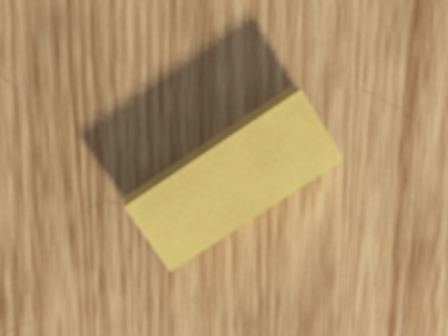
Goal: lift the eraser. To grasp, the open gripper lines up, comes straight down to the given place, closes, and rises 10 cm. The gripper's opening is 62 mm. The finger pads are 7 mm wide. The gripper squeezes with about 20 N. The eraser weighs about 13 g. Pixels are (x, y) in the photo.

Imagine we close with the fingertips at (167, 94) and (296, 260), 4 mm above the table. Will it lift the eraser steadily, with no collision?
Yes
